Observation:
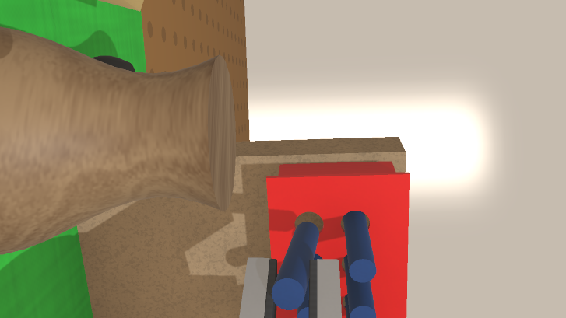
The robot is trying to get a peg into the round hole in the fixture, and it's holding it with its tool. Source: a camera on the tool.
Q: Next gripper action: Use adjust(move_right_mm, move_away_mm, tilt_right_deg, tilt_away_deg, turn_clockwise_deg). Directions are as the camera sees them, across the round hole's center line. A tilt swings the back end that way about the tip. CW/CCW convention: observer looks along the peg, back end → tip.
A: adjust(0.6, 3.0, 5, 11, 0)
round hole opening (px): (309, 224)
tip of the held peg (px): (307, 233)
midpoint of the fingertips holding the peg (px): (293, 275)
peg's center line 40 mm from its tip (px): (291, 284)
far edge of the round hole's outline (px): (308, 237)
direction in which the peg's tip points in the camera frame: [0.11, -0.10, 0.99]
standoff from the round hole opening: 11.5 mm
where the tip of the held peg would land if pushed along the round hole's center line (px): (307, 216)
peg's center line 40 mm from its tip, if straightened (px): (305, 312)
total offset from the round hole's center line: 3.1 mm
